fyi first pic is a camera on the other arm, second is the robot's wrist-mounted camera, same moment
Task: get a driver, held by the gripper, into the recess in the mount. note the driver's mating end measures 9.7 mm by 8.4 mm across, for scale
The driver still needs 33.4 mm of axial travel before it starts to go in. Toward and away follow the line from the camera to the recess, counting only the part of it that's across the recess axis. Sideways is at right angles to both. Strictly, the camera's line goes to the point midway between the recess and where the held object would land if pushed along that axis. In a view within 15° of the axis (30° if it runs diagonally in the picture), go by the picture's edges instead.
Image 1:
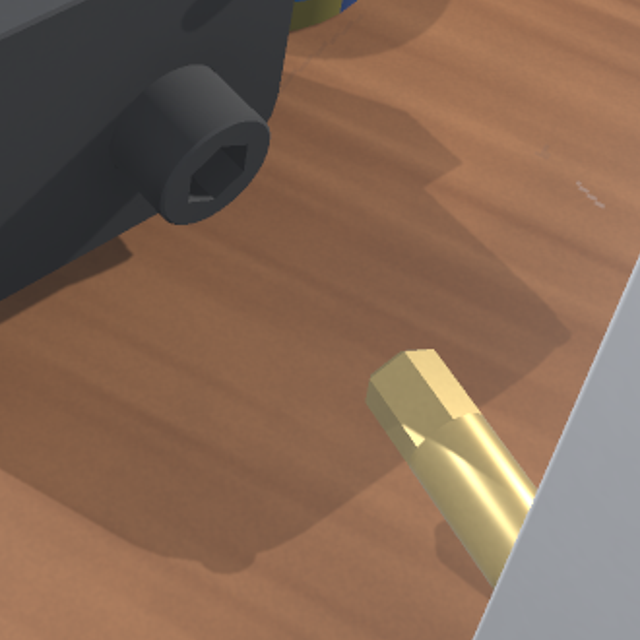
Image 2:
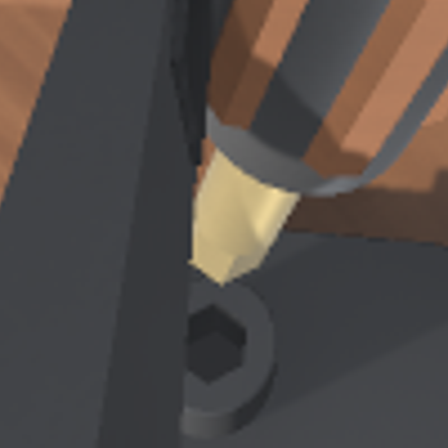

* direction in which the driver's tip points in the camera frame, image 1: [-0.47, -0.66, 0.58]
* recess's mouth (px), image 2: [211, 342]
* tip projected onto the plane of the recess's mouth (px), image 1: [210, 180]

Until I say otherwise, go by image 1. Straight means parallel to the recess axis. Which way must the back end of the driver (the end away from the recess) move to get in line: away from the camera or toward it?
Away from the camera

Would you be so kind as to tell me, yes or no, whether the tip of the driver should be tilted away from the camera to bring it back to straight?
No
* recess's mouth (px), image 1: [218, 173]
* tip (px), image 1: [396, 371]

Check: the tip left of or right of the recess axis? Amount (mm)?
1 mm left
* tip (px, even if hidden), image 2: [223, 241]

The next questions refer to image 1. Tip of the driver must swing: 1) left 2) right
1
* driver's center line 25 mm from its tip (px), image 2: [267, 154]
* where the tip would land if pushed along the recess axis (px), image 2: [220, 338]
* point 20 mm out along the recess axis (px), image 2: [212, 287]

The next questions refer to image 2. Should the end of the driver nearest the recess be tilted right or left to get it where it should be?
right

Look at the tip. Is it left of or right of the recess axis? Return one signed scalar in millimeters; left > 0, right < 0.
-1

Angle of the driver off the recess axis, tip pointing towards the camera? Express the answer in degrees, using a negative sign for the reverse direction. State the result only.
-2
